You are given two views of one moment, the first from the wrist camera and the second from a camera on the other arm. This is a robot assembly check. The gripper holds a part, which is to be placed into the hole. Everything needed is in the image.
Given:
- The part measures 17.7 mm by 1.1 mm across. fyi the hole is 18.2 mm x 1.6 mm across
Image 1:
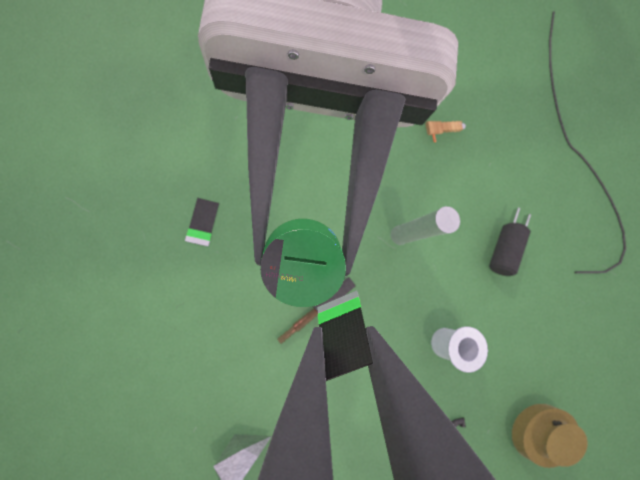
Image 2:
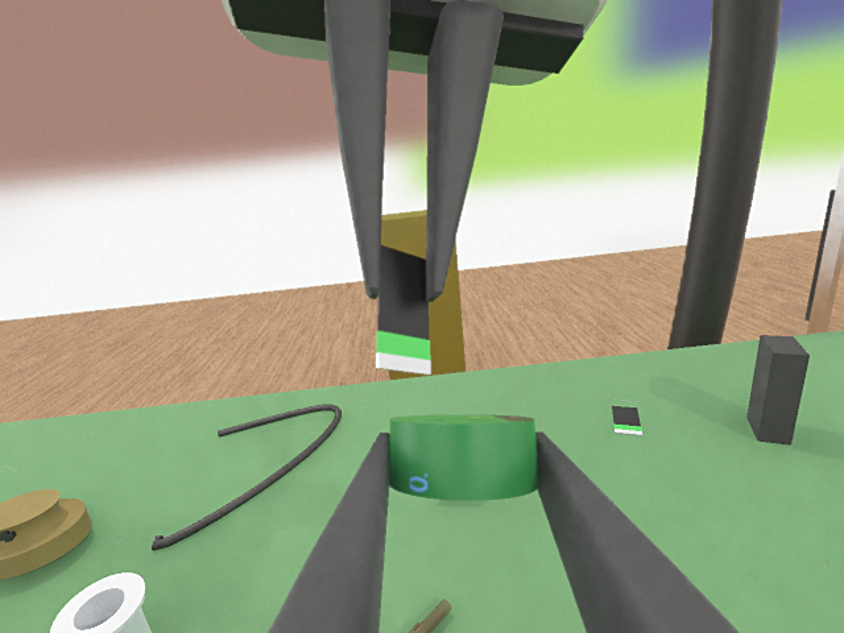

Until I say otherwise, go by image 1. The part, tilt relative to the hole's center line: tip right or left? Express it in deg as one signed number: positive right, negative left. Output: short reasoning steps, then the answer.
Tip at (337, 299)
30 mm back along its center line: (345, 357)
If it were straight, that would be at (347, 347)
The difference has a component of 3.3 px left
At about 3.07 px/mm, that's 3.3 / 3.07 = 1.1 mm
Its rear end leans asin(1.1 / 30) = 2° that way, so its tip points right
Answer: +2
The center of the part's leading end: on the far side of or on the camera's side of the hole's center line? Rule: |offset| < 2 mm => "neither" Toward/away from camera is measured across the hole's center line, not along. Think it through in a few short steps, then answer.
Image 1: tip at (337, 299), hole at (305, 261)
Image 2: tip at (404, 371), hole at (461, 419)
Let g be the gap along the axis, d the offset away from image 1's camera, and s the offset to the right in image 1
s ≈ 11.1 mm
In image 1 it looks 16.3 mm out along the axis: 0.4 g + 0.91 d - 0.09 s = 16.3
In image 2 it looks 12.8 mm out along the axis: 1.0 g + 0.06 d - 0.02 s = 12.8
Solving: g = 12.2 mm, d = 13.6 mm
Answer: Far side
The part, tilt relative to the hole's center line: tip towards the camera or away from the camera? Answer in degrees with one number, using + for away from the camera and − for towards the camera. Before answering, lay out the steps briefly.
Tip at (337, 299)
30 mm back along its center line: (345, 357)
If it were straight, that would be at (347, 347)
The difference has a component of 10.7 px away from the camera
At about 2.51 px/mm, that's 10.7 / 2.51 = 4.3 mm
Its rear end leans asin(4.3 / 30) = 8° that way, so its tip points towards the camera
Answer: -8
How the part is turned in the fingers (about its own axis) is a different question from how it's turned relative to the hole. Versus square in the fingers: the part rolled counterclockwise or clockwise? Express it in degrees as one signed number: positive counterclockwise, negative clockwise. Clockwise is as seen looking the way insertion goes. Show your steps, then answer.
Across its tip, its midline runs from (318, 308) to (357, 291)
Square in the fingers, that would run from (315, 300) to (359, 299)
So it's rolled about 28° counterclockwise
Answer: +28
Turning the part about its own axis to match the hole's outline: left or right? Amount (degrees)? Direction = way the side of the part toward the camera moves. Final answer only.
Right, 37 deg
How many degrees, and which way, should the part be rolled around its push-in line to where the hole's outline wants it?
37° clockwise.
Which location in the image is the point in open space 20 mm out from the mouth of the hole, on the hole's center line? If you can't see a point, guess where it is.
(306, 282)
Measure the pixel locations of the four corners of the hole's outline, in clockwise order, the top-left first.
(284, 256), (326, 262), (326, 265), (284, 259)
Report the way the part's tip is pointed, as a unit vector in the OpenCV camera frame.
[-0.02, -0.48, 0.88]
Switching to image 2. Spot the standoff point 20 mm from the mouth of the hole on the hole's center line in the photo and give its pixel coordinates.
(459, 339)
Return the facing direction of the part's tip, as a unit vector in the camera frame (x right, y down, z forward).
[0.01, 0.95, -0.31]
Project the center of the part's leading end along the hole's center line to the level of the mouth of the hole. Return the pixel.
(404, 417)
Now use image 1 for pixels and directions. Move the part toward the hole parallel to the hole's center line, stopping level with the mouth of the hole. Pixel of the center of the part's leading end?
(334, 285)
